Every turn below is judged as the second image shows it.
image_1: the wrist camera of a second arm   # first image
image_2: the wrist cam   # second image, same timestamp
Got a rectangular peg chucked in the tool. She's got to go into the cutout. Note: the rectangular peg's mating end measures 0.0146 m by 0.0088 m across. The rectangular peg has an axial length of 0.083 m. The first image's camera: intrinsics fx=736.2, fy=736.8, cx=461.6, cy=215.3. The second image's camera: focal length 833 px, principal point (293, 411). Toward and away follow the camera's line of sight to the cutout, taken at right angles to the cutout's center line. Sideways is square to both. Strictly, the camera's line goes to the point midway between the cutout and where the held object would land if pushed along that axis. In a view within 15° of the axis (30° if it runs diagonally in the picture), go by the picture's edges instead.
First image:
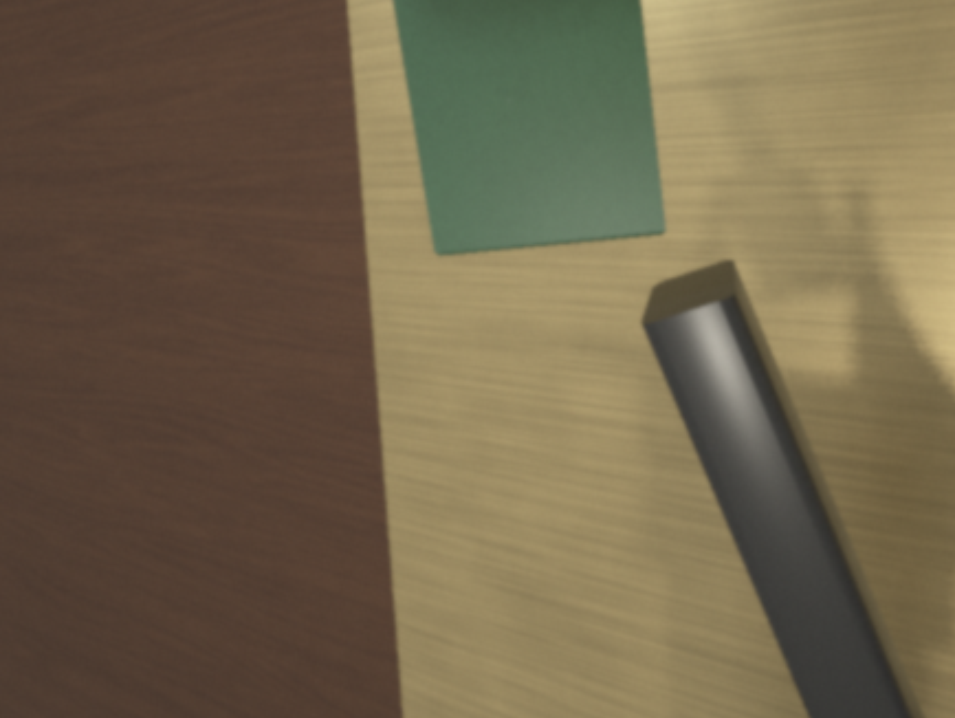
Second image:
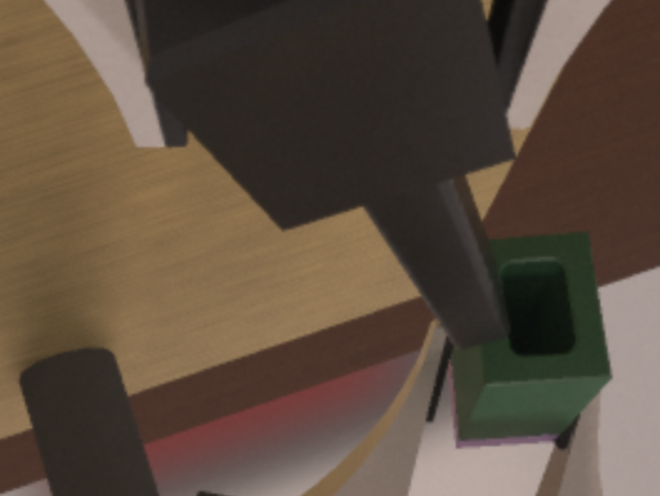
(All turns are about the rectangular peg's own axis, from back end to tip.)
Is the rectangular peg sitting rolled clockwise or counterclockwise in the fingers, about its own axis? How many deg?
6.0 deg counterclockwise
